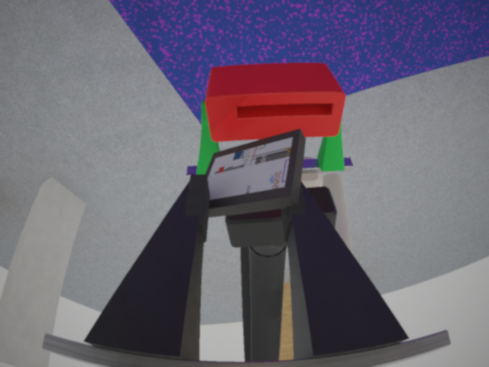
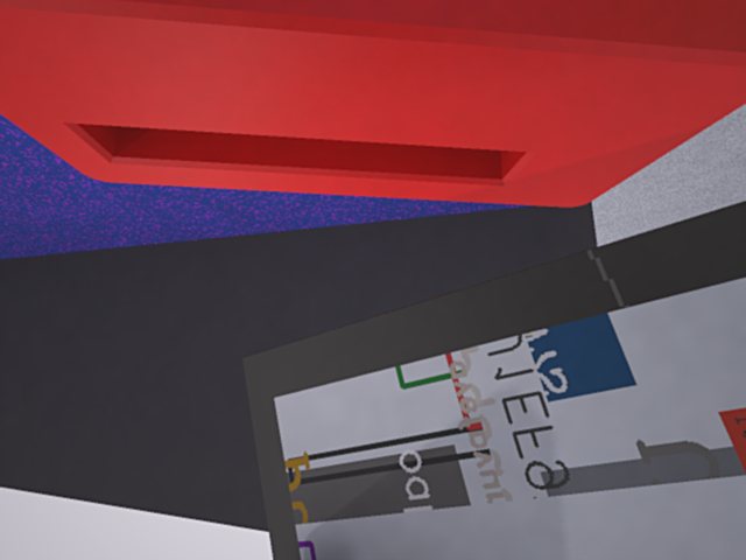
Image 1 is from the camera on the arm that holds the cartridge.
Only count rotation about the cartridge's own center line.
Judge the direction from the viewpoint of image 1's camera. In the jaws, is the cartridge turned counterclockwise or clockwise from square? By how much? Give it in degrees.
31° counterclockwise
